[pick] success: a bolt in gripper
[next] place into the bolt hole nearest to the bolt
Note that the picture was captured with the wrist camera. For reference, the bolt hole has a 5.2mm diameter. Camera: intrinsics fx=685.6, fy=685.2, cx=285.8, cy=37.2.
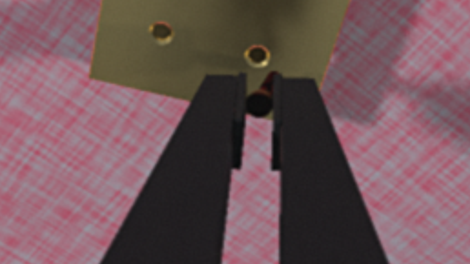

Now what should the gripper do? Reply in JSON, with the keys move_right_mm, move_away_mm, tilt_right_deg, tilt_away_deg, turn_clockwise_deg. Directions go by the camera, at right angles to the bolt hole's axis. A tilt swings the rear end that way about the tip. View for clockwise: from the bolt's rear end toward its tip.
{"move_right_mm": -4.8, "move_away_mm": -1.7, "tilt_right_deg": 8, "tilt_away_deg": 15, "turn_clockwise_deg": 0}
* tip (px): (274, 77)
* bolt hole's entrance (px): (257, 56)
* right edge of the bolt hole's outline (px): (266, 57)
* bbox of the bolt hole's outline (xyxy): [247, 48, 266, 64]
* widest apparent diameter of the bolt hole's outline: 19 px
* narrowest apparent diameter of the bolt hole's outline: 17 px
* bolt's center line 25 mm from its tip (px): (259, 103)
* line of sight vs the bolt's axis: 15 degrees
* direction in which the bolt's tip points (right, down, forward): [0.12, -0.18, 0.98]
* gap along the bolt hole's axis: 8.2 mm
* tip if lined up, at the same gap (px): (256, 70)
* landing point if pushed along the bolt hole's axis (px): (274, 63)
